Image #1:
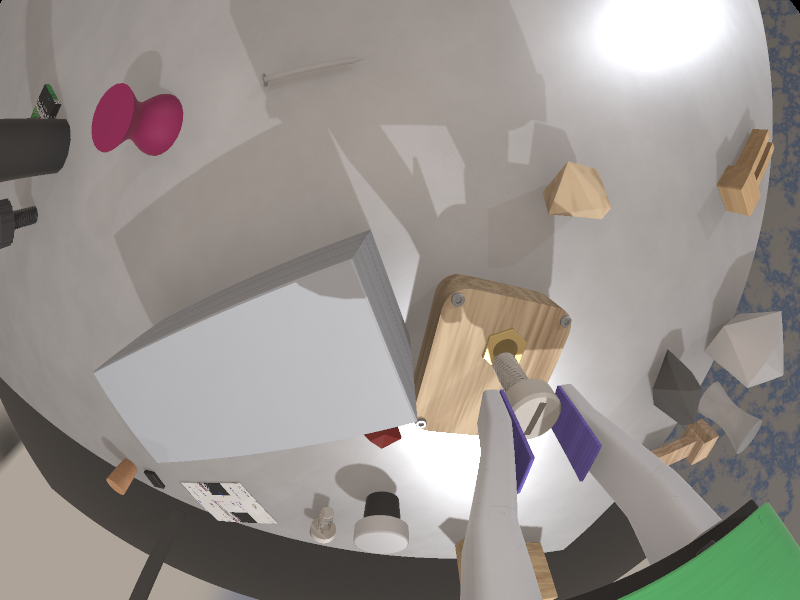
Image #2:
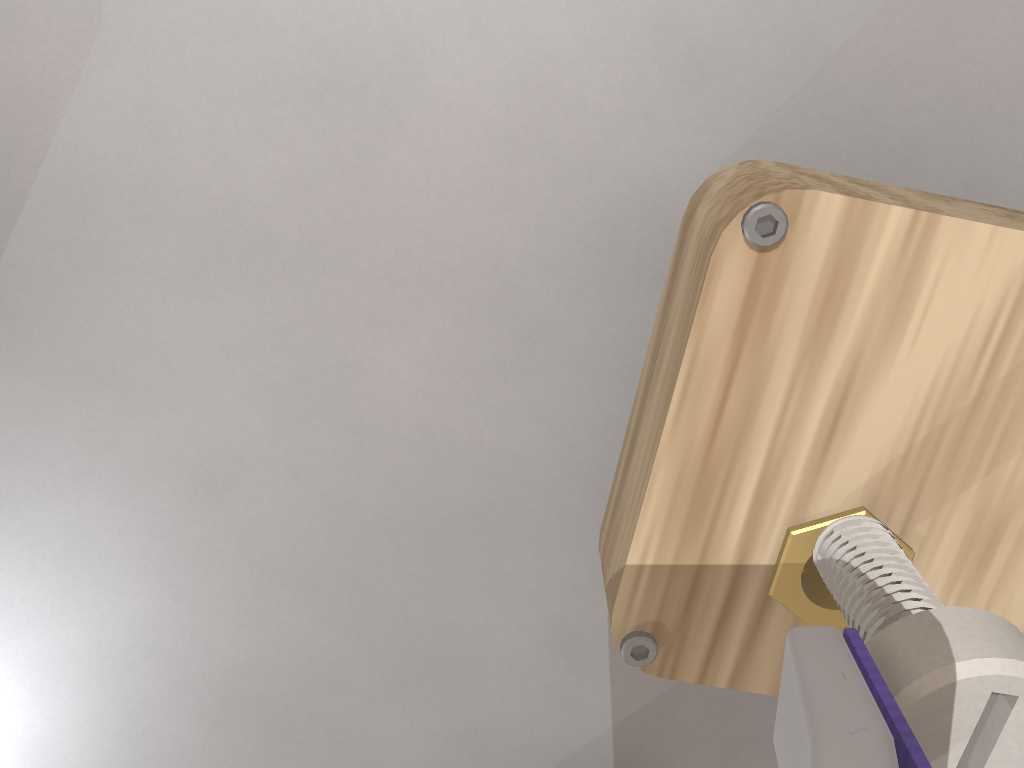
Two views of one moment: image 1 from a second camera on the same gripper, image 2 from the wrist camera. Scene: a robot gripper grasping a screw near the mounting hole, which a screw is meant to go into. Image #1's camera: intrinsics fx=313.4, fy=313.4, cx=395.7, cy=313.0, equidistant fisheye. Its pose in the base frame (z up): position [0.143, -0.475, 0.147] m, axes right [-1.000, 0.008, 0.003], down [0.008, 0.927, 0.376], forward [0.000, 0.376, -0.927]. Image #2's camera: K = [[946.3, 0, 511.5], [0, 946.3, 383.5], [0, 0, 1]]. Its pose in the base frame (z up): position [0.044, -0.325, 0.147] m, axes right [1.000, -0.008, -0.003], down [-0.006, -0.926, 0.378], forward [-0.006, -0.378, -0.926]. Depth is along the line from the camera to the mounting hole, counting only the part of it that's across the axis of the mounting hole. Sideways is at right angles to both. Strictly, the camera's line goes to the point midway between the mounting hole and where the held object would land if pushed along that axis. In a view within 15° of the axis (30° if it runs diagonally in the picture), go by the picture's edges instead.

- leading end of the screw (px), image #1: (503,362)
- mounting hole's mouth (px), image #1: (505,350)
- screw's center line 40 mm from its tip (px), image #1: (534,418)
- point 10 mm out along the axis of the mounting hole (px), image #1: (512,361)
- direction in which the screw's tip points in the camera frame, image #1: [0.00, -0.38, 0.93]
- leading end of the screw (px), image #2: (851,547)
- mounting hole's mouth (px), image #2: (842,575)
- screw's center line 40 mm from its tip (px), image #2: (974,745)
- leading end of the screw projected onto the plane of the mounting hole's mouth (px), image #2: (849,543)
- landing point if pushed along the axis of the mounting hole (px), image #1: (502,361)
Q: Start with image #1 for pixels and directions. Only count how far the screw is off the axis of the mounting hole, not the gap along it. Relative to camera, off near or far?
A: Far
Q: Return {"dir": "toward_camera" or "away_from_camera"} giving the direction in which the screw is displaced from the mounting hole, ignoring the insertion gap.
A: {"dir": "away_from_camera"}
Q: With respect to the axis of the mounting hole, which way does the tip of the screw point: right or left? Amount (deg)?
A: 0 degrees
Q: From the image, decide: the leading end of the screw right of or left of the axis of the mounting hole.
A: left
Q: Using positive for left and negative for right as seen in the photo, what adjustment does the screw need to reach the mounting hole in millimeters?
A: -3.6 mm
